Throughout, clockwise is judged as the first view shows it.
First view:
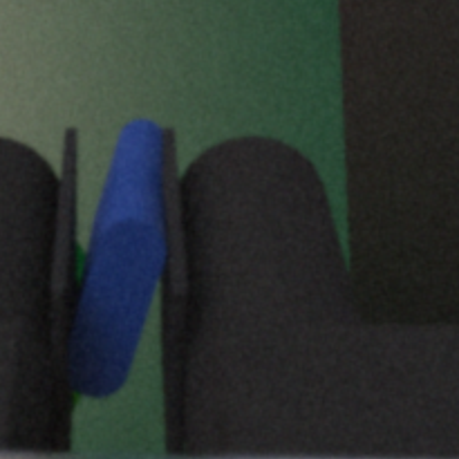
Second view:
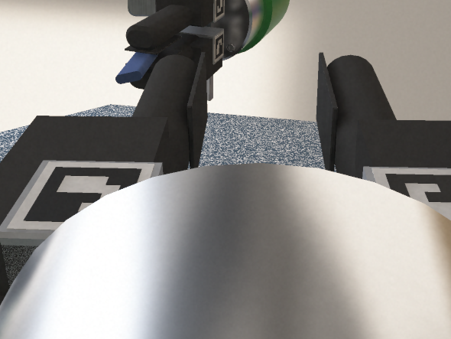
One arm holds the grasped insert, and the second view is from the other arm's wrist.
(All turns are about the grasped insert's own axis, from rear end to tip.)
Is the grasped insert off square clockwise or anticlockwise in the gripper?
Clockwise

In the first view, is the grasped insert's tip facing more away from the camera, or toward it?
Away

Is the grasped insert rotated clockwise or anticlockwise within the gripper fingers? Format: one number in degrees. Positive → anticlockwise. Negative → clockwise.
-16
